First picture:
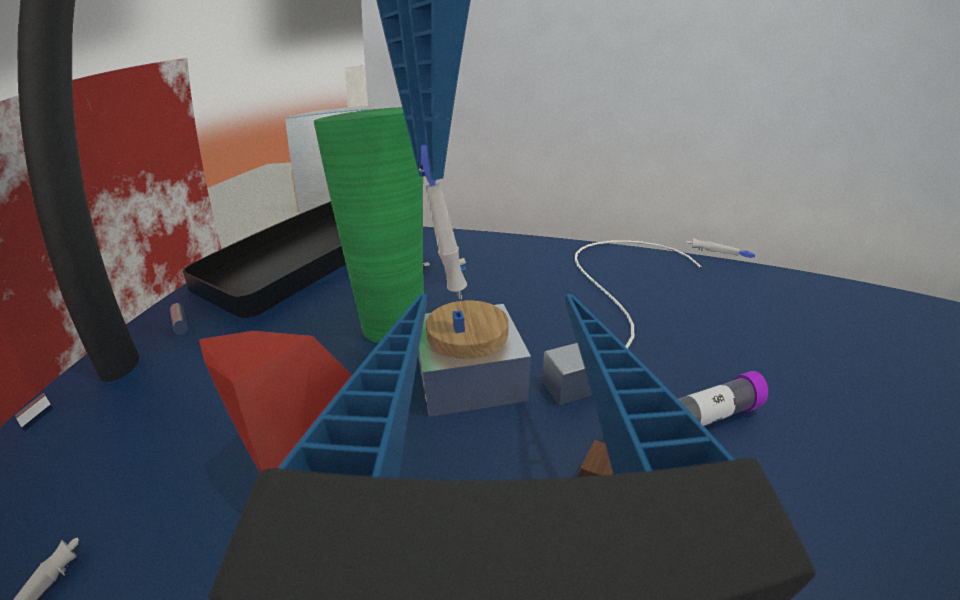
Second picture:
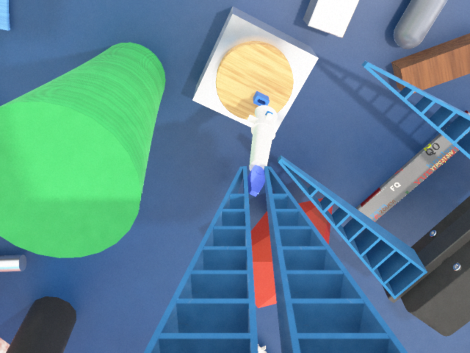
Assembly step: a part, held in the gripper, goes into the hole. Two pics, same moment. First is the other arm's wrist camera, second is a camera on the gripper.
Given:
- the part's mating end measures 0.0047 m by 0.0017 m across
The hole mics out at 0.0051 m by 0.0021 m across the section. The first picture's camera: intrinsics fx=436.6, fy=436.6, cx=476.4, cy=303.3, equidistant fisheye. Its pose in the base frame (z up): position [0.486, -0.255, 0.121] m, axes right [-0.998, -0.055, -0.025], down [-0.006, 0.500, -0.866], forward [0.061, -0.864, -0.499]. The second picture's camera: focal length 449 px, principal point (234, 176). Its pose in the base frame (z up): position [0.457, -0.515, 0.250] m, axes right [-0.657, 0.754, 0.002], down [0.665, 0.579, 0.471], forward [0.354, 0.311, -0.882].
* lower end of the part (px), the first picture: (460, 299)
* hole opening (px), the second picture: (261, 102)
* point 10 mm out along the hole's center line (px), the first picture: (457, 297)
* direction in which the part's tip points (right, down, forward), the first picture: [0.20, 0.86, 0.46]
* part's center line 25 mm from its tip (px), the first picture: (449, 254)
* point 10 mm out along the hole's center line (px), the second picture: (262, 108)
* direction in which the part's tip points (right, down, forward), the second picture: [0.13, -0.57, 0.81]

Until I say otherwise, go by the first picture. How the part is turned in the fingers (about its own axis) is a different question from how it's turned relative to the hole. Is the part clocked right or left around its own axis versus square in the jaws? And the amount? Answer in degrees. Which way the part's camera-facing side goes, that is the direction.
Hard to tell from this view: somewhere between 45° left and 15° left. I'd look again from closer, or from another side.

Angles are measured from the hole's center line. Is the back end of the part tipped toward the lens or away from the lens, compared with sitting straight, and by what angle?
Away from the lens, 2°
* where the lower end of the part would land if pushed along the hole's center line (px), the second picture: (265, 102)
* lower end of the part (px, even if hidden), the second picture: (266, 108)
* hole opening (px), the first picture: (458, 314)

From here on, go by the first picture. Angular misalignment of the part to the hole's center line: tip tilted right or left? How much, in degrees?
10° right

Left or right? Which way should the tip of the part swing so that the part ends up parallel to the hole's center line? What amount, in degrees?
10° left
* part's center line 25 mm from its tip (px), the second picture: (263, 129)
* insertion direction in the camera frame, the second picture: [0.00, -0.47, 0.88]
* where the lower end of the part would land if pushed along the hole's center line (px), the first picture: (461, 316)

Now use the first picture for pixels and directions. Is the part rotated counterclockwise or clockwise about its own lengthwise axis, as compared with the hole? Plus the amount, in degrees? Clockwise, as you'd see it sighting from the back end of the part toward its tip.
Hard to tell from this view: somewhere between 15° clockwise and 14° counterclockwise. A closer look or another angle would help.
